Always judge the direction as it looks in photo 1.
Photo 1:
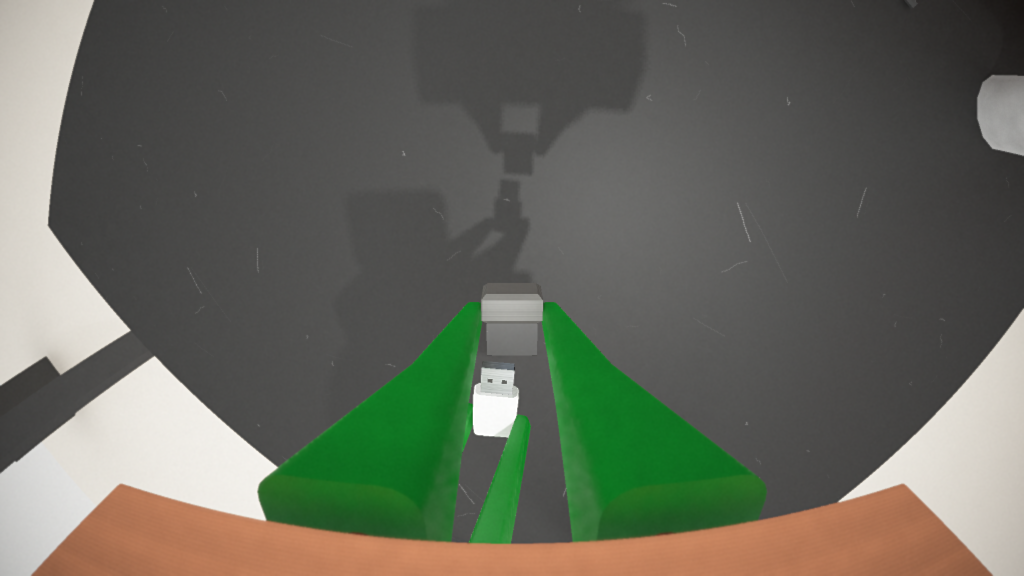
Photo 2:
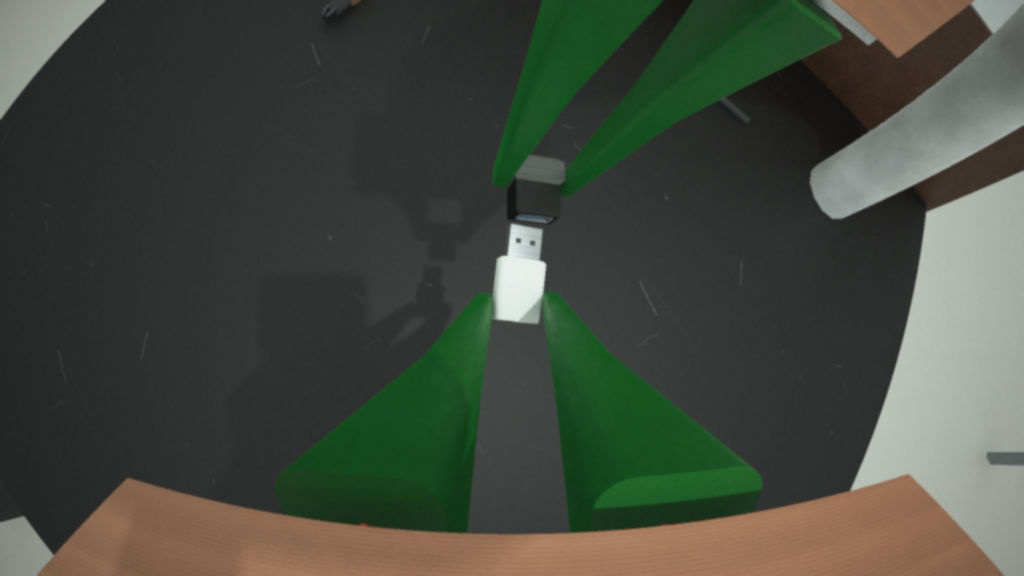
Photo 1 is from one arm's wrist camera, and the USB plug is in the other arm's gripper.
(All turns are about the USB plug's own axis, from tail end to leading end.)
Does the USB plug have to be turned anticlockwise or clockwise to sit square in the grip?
clockwise
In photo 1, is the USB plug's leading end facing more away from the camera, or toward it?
toward
